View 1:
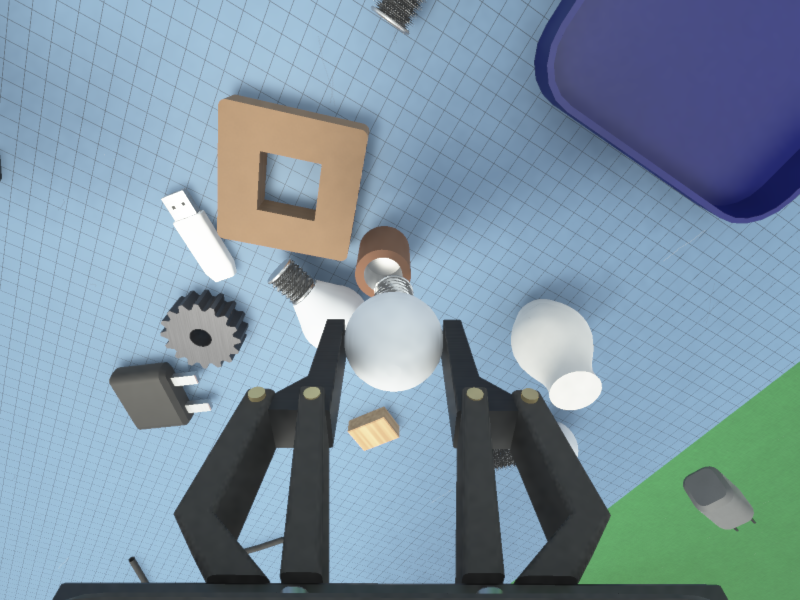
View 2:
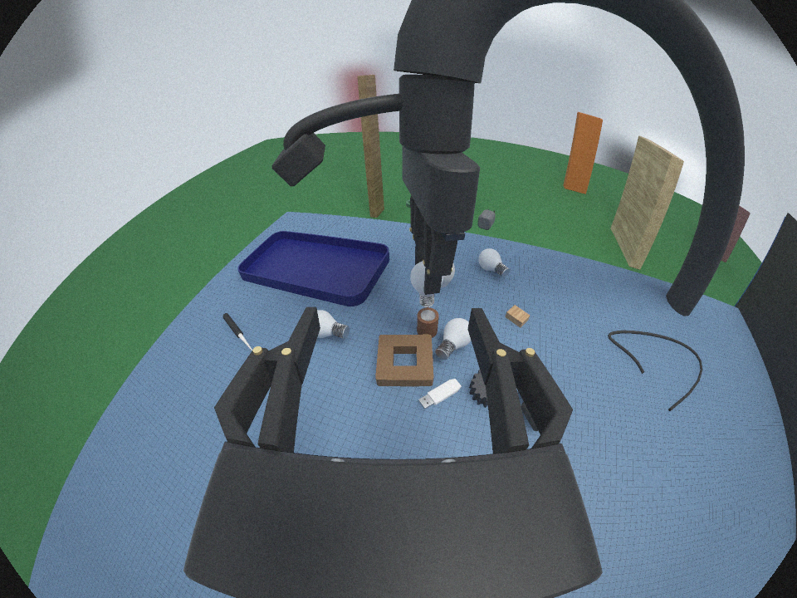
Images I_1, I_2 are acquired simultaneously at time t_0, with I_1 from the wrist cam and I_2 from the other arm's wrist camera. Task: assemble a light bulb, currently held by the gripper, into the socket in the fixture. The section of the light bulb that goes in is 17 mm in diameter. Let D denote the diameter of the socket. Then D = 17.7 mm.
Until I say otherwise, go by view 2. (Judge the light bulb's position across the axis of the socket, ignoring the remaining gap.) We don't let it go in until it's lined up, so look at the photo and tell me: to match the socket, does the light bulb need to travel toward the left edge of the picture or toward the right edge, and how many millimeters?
Toward the right edge, 2.1 mm
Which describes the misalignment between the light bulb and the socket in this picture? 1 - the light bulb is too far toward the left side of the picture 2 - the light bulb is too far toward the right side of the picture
1
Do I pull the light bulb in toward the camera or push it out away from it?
Pull it in toward the camera, 4.6 mm.
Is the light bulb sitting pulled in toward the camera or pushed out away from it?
Pushed out away from the camera, 4.6 mm.
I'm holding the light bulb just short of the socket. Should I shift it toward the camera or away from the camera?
I should shift it toward the camera.
